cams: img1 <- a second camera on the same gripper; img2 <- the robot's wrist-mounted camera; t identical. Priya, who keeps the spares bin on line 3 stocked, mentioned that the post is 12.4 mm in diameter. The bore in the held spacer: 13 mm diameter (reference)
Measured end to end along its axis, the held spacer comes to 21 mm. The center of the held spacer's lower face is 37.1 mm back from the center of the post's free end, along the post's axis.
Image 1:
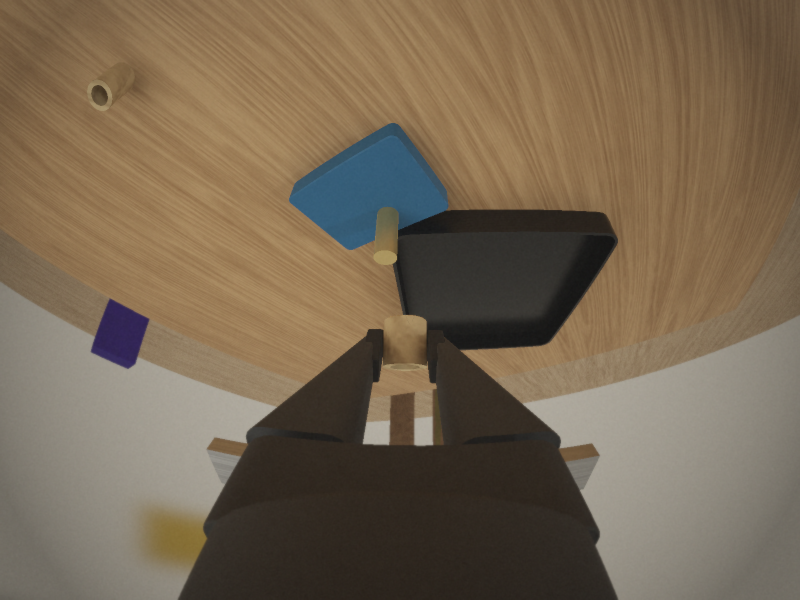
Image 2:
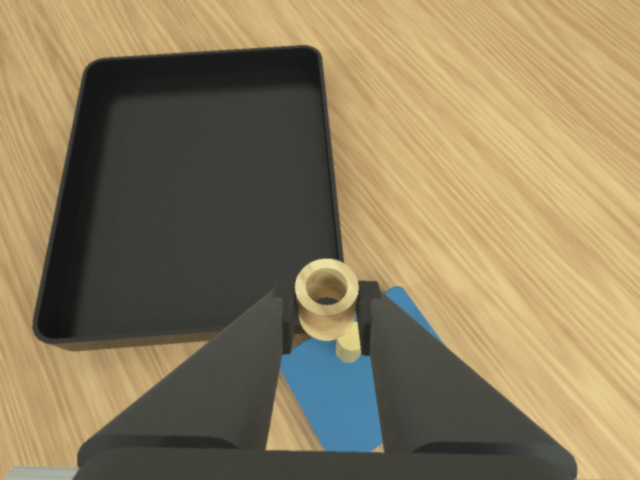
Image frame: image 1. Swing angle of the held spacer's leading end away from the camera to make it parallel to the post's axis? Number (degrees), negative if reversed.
9
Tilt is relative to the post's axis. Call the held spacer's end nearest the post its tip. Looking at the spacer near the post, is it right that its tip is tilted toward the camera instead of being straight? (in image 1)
Yes
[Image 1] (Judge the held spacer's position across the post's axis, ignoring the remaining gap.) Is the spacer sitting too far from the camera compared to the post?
No
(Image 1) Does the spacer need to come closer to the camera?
No.
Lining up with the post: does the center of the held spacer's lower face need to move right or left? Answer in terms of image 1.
left
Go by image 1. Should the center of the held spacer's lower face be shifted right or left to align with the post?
left
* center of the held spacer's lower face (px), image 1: (405, 321)
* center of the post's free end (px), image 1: (385, 257)
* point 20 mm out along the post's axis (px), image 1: (383, 290)
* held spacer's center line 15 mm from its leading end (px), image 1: (404, 353)
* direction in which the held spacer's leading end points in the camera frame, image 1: [0.01, -0.93, 0.37]
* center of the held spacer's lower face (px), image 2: (326, 314)
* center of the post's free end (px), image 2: (351, 335)
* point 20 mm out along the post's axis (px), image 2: (354, 324)
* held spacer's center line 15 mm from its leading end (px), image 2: (326, 294)
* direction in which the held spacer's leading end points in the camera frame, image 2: [0.02, 0.55, 0.84]
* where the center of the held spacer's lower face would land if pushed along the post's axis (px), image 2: (326, 336)
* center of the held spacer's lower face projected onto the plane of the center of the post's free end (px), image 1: (406, 257)
